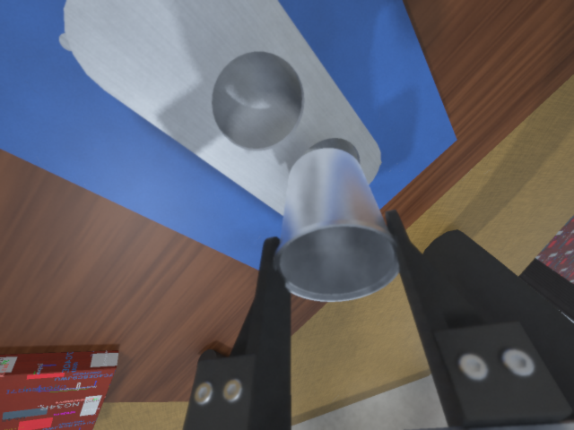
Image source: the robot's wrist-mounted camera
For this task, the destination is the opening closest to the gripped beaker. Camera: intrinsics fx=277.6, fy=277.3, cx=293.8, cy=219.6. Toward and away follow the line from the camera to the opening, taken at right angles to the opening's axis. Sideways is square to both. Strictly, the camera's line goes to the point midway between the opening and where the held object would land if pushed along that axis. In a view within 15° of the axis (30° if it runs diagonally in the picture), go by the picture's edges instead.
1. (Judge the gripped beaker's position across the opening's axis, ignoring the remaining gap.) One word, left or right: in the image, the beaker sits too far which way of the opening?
left
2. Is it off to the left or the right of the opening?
left
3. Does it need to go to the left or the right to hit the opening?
right
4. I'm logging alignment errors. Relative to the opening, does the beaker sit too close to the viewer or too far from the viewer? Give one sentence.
It sits too close to the viewer.
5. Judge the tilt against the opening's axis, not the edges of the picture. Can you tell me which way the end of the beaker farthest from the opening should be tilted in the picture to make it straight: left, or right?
Right
